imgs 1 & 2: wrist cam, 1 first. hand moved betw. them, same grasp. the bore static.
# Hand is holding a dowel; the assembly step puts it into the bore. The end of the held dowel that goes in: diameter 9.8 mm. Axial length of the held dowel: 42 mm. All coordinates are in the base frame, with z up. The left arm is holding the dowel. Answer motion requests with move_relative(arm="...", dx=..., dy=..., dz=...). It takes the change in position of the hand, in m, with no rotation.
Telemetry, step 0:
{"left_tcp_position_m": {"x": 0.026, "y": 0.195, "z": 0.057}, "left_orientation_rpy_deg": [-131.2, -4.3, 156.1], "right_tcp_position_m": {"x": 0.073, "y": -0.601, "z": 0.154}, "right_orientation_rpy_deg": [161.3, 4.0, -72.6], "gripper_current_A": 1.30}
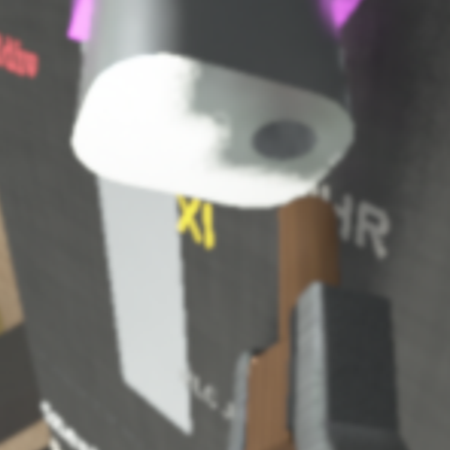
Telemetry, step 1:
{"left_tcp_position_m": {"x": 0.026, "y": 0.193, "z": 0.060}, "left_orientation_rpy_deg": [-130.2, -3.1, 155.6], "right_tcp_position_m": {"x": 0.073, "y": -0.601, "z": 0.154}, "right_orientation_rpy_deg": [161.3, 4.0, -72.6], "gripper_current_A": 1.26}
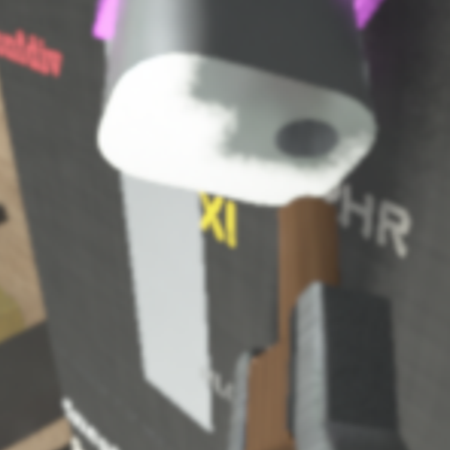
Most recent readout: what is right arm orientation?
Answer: [161.3, 4.0, -72.6]
